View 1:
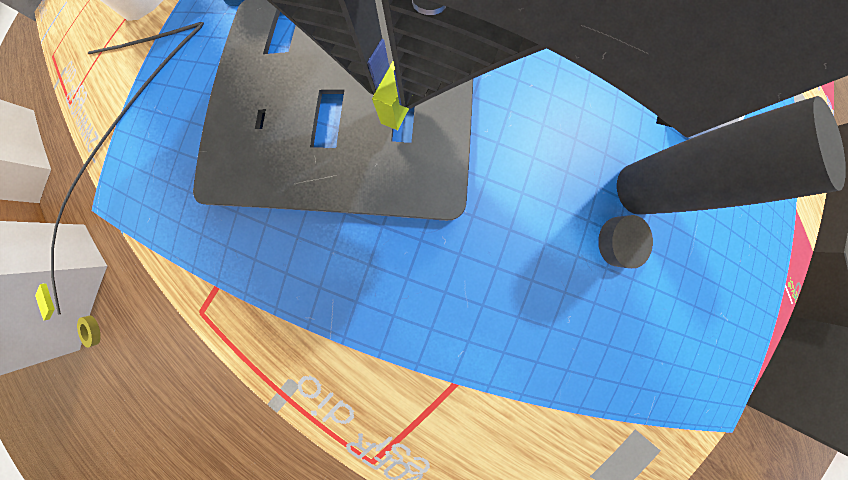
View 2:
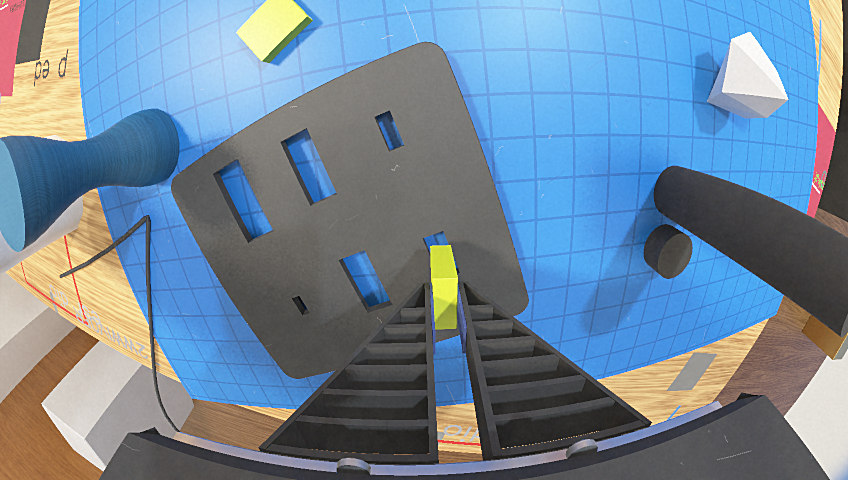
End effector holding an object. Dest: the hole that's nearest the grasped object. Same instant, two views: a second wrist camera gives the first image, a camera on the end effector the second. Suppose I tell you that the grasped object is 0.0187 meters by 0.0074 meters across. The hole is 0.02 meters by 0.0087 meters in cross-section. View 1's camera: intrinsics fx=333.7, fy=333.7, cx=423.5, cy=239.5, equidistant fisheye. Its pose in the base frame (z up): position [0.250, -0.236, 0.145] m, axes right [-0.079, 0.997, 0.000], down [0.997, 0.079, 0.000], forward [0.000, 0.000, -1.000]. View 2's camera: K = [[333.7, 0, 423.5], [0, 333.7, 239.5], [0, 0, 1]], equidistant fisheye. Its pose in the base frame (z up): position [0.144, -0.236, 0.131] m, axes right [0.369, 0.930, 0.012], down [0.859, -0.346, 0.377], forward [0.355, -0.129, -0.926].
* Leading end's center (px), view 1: (399, 107)
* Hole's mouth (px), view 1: (403, 120)
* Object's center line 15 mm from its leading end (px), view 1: (396, 91)
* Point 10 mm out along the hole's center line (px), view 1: (401, 111)
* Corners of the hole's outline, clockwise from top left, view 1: (395, 98), (415, 99), (411, 142), (390, 141)
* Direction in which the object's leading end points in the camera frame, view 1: [0.00, 0.00, 1.00]
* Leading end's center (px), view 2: (440, 268)
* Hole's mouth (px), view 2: (441, 256)
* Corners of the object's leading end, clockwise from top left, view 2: (430, 245), (450, 244), (450, 289), (431, 290)
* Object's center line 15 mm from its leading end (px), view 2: (443, 289)
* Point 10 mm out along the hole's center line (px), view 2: (443, 267)
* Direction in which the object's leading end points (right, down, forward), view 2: [-0.01, -0.38, 0.93]
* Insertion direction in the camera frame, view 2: [-0.01, -0.38, 0.93]
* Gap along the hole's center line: 12.1 mm
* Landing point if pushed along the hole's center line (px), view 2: (439, 254)
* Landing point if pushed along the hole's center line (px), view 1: (401, 117)

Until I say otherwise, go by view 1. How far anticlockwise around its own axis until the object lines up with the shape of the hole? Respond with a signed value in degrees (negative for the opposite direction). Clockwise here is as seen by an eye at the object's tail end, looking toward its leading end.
20

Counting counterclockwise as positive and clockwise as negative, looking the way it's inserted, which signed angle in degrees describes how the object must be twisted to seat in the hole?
20°

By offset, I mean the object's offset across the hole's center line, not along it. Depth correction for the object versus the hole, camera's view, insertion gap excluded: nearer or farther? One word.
nearer

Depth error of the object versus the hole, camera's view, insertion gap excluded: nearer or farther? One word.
farther
